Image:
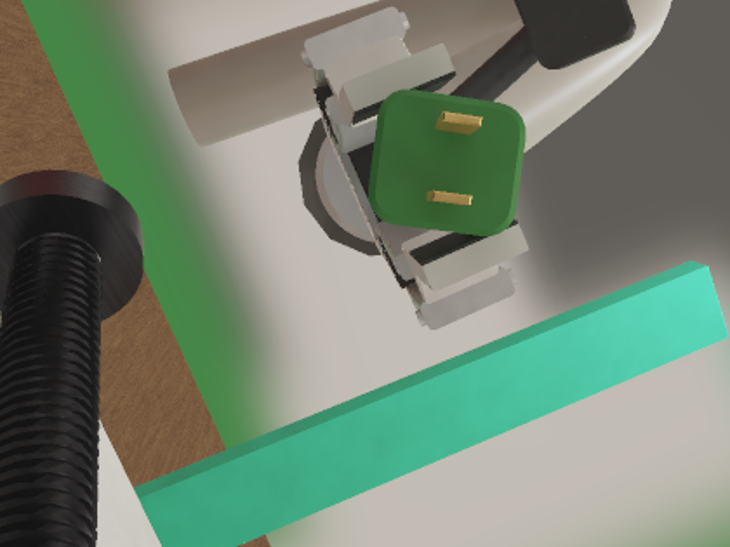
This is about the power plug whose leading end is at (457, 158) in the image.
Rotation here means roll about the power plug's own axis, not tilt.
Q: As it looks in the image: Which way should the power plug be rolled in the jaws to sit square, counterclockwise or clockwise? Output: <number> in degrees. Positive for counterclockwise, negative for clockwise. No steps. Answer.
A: 30.8

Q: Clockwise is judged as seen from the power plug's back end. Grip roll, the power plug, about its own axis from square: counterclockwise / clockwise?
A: counterclockwise

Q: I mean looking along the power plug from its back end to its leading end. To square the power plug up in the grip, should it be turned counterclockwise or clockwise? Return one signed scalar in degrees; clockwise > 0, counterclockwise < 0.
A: 30.8

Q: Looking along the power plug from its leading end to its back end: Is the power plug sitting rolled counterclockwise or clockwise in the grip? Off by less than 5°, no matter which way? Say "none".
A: clockwise
